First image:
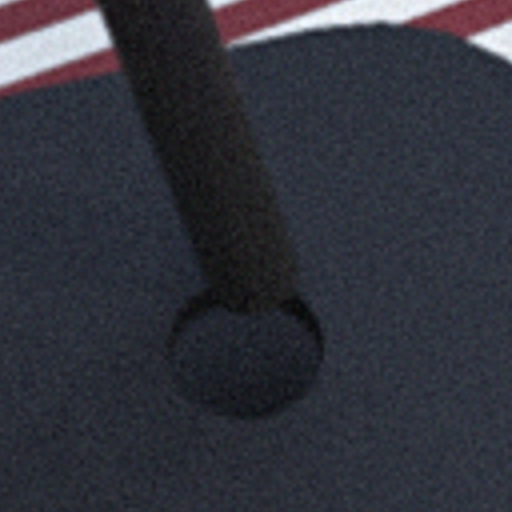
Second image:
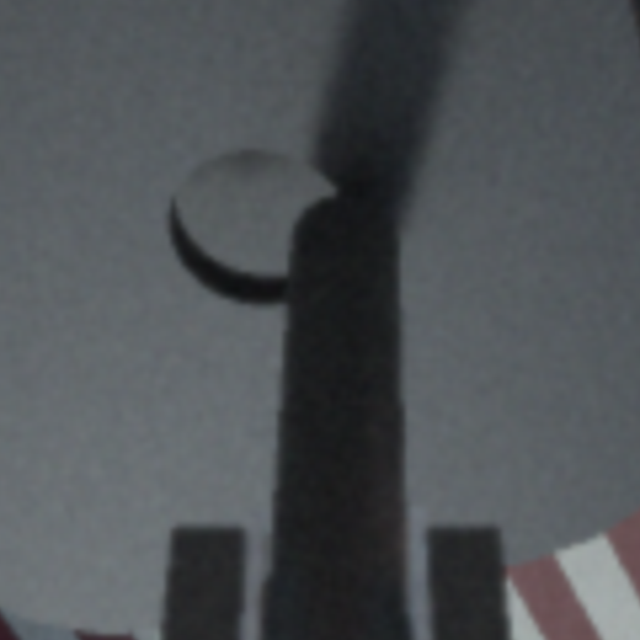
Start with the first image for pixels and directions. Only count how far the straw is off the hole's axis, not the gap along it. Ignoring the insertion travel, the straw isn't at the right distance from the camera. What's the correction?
Bring it closer to the camera.

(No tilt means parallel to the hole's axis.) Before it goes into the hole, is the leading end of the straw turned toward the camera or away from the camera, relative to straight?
toward

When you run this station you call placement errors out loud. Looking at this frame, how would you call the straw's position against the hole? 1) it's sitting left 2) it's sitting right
2

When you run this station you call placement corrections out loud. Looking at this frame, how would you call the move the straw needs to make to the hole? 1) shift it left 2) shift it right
1

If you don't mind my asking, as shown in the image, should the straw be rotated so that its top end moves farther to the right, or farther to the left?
Its top end should move 11° farther to the right.

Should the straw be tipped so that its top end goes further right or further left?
right
